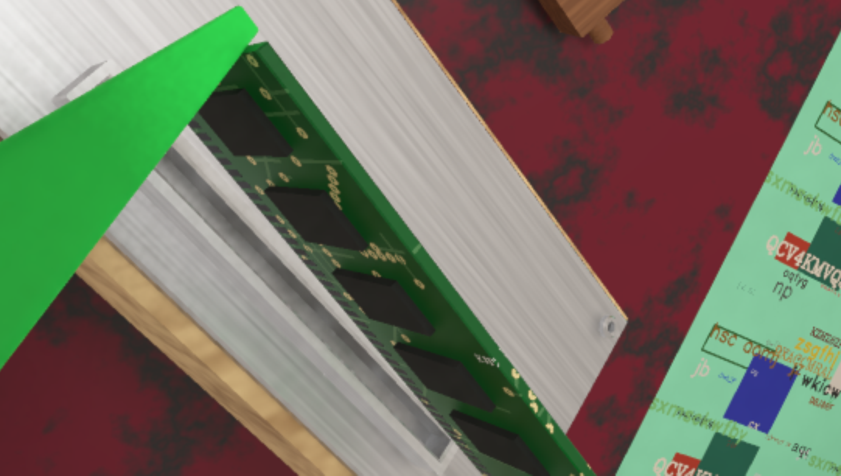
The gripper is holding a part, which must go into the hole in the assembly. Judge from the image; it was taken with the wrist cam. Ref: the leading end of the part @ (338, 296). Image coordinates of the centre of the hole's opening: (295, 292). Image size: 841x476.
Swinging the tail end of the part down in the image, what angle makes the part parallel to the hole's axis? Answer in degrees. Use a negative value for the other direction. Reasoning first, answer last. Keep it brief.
Leading end at (338, 296)
30 mm back along its center line: (470, 331)
If it were straight, that would be at (477, 320)
The difference has a component of 12.0 px down in the image
At about 9.15 px/mm, that's 12.0 / 9.15 = 1.3 mm
Its tail end leans asin(1.3 / 30) = 2° that way, so its leading end points up in the image
=> -2
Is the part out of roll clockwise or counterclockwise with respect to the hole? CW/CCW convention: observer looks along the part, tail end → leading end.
clockwise
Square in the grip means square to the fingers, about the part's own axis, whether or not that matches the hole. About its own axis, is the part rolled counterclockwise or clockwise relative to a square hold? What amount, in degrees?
0°
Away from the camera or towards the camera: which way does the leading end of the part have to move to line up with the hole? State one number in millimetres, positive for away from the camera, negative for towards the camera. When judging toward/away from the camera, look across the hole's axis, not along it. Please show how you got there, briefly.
Leading end at (338, 296), hole at (295, 292)
Gap along the axis ≈ 12.5 mm
Pushed straight in, it lands at (294, 288)
Its miss has a component of 1.6 px towards the camera
Scale that way ≈ 5.93 px/mm
Offset = 1.6 / 5.93 = 0.3 mm
=> 0.3
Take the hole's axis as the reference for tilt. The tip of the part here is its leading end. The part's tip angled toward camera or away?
away
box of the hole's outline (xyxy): [88, 78, 452, 459]
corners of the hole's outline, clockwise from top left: (88, 97), (110, 78), (452, 440), (440, 459)
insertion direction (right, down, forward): [-0.67, 0.08, 0.74]
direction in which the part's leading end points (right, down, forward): [-0.65, 0.04, 0.76]
